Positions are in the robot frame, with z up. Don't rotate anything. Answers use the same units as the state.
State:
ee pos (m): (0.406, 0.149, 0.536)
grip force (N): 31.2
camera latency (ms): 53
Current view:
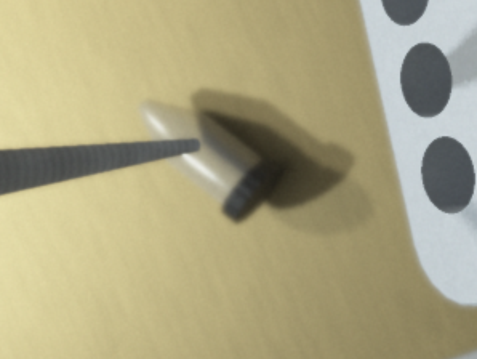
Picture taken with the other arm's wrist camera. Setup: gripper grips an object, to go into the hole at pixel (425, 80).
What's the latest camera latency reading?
53 ms
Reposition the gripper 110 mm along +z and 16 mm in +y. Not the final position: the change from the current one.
(0.000, 0.016, 0.110)
